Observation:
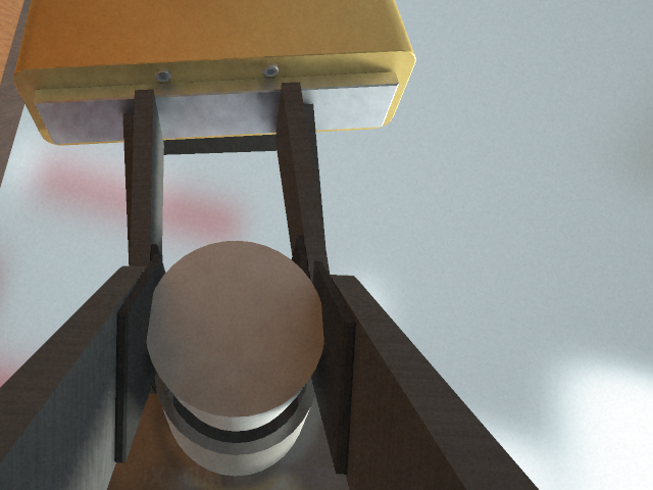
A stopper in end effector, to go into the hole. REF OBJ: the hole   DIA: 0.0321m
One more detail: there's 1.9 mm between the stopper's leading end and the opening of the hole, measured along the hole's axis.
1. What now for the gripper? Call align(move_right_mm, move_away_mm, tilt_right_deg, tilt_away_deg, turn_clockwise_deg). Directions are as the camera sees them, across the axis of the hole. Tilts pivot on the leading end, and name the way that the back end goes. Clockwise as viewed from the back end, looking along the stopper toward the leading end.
align(0.0, 0.0, 1, 1, 0)
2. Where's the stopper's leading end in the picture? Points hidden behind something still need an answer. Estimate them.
(236, 359)
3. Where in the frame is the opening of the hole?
(236, 362)
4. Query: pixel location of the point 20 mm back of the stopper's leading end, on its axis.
(235, 326)
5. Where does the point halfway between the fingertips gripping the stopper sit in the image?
(236, 311)
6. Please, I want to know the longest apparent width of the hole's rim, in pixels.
147 px
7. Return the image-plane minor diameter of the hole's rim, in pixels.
143 px
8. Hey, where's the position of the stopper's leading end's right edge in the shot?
(300, 360)
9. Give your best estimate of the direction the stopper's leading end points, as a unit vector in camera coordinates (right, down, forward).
[0.02, 0.62, 0.78]
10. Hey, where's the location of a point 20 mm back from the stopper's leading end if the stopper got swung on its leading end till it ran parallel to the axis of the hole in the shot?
(236, 323)
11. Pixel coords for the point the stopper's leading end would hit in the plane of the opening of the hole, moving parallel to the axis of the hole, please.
(235, 362)
